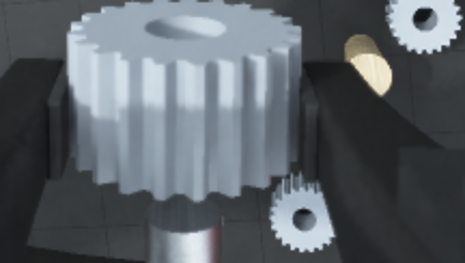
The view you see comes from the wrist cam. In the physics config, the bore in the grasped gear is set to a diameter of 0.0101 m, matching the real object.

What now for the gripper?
It's lined up and straight, so slide it straight on.
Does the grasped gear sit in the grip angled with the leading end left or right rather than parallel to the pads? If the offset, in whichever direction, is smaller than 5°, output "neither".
neither
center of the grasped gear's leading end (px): (184, 145)
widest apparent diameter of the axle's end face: 77 px
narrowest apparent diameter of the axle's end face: 38 px
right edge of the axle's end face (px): (222, 213)
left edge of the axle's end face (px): (145, 213)
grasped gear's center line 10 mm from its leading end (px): (184, 69)
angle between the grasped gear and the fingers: 90.0°
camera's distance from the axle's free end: 11.7 cm
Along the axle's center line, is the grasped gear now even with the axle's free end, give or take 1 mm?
no
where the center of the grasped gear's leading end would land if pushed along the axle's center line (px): (183, 213)
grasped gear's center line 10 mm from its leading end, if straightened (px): (184, 69)
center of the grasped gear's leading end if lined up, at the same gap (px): (184, 146)
